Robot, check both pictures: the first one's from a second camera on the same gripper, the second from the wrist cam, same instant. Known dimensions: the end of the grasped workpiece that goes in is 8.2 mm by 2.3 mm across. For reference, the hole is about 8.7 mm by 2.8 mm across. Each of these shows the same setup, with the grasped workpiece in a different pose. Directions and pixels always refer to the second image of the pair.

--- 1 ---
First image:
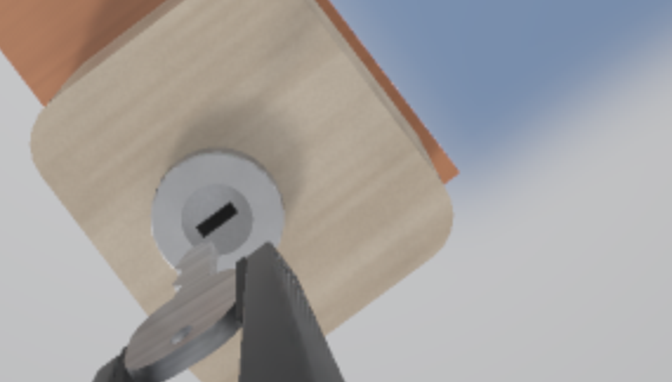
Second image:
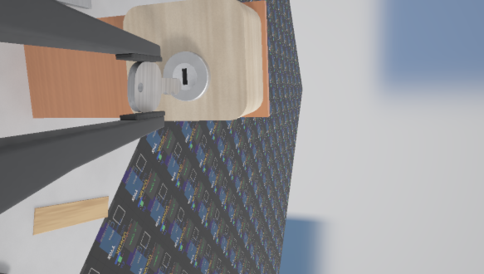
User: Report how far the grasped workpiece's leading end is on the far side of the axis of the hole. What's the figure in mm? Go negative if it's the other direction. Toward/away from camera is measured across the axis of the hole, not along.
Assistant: -0.4
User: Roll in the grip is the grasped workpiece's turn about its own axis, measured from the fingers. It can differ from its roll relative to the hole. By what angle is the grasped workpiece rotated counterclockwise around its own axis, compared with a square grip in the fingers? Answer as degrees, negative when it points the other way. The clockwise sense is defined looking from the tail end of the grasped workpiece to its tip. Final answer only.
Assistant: -6
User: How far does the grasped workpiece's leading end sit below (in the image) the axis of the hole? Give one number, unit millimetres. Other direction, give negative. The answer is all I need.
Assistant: 4.8
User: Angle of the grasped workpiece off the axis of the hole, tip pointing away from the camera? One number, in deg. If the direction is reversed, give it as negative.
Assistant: 0

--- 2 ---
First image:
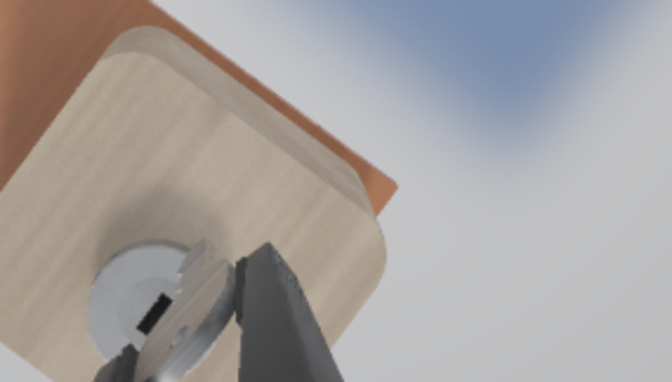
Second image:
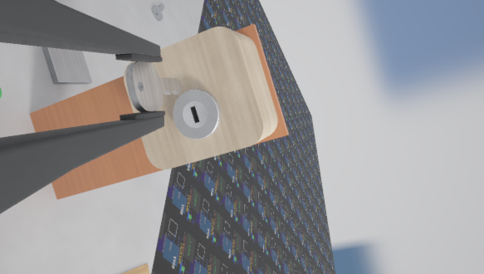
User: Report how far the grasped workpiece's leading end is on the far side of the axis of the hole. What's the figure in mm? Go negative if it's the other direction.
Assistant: 4.7
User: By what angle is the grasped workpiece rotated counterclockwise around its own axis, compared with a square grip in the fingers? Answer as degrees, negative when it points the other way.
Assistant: 10
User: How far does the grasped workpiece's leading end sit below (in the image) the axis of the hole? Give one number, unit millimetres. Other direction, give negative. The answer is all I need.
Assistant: -15.3
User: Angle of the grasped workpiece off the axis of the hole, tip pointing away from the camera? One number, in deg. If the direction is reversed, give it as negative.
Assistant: 0
